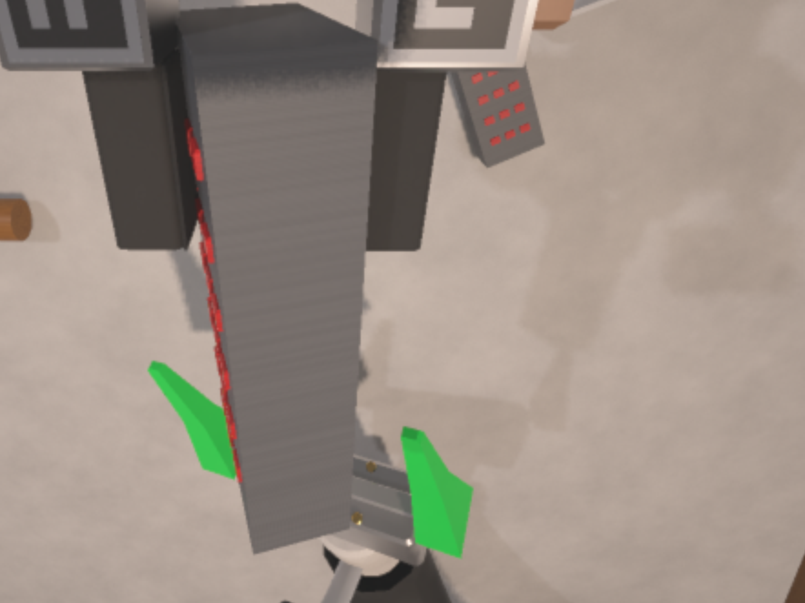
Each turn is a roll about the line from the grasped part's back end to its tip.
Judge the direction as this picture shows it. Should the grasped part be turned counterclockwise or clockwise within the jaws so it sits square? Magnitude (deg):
Clockwise, 15.3°
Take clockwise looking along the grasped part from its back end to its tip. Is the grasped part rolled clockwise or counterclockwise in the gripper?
Counterclockwise
